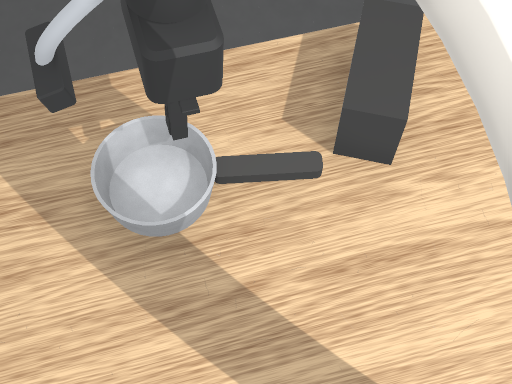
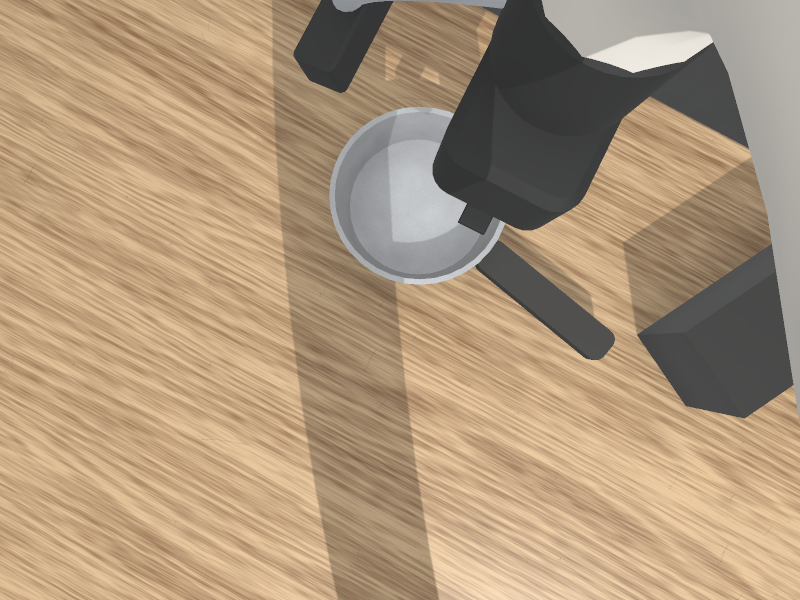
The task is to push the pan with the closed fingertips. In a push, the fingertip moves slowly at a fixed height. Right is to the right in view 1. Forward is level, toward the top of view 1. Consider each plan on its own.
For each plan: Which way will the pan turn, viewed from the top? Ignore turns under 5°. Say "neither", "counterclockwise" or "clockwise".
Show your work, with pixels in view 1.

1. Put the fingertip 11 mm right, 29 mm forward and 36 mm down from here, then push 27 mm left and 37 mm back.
Center of mass: (166, 180)
Path: (192, 120) to (163, 152)
Looking along the push, its line passes 25 mm right of the center of mass.
Pushing on the right turns it counterclockwise.
Answer: counterclockwise

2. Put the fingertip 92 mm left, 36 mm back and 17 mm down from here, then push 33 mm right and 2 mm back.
Center of mass: (166, 180)
Path: (78, 168) to (113, 170)
Looking along the push, its line passes 2 mm left of the center of mass.
That leaves almost no lever to turn it.
Answer: neither
